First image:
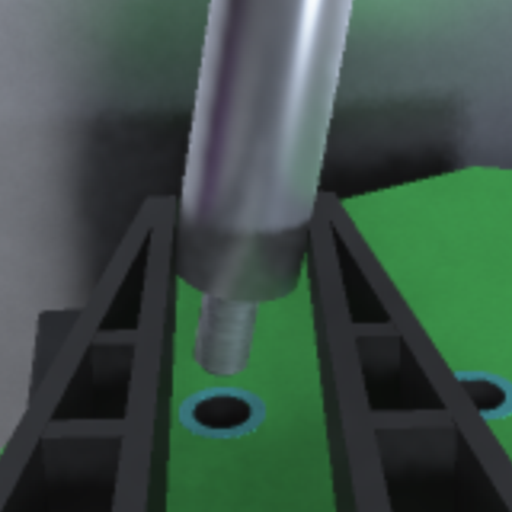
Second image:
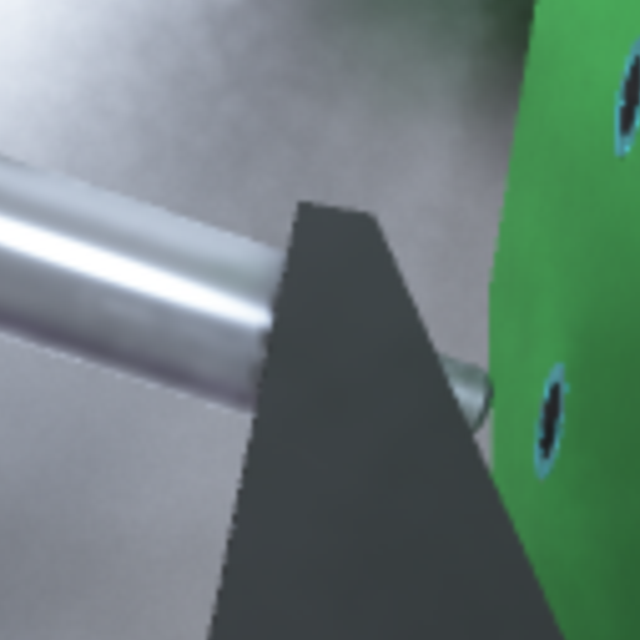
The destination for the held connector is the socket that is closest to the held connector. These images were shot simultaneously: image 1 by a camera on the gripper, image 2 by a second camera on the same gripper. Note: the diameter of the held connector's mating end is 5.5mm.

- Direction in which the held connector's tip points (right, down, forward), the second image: [0.93, 0.33, 0.15]
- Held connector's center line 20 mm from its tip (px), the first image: (250, 184)
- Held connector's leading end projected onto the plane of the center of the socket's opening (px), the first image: (221, 409)
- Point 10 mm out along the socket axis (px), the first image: (218, 324)
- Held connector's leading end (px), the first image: (219, 365)
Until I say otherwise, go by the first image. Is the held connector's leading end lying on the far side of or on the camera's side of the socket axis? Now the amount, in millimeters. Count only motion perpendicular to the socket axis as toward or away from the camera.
1 mm to the far side
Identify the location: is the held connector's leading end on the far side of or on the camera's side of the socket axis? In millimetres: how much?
1 mm to the far side
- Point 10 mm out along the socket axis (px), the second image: (419, 398)
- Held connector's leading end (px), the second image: (482, 407)
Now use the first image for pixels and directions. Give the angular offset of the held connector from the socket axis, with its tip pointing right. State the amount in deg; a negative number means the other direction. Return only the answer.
-10
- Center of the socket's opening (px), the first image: (222, 412)
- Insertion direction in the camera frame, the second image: [0.98, 0.18, 0.07]
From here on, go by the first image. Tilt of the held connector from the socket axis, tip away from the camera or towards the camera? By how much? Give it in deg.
1° away
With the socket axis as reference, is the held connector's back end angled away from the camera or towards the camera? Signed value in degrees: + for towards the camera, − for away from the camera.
+1
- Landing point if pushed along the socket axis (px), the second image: (549, 418)
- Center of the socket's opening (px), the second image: (550, 421)
